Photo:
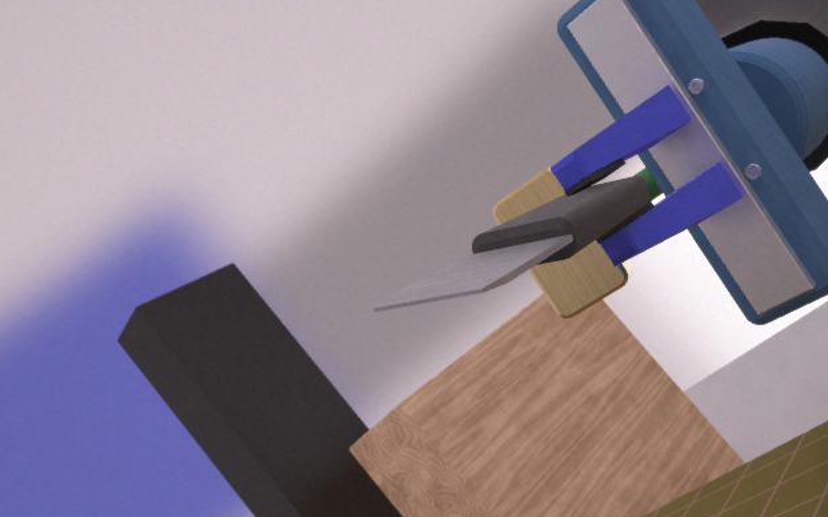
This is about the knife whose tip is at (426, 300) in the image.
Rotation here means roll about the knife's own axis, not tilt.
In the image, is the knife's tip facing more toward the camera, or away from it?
Toward

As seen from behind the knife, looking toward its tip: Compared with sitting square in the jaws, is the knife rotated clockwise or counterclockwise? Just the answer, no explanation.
Counterclockwise

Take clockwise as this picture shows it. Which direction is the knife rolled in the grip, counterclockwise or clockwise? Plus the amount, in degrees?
Clockwise, 21°

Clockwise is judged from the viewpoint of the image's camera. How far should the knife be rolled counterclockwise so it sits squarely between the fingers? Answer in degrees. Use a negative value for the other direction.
21
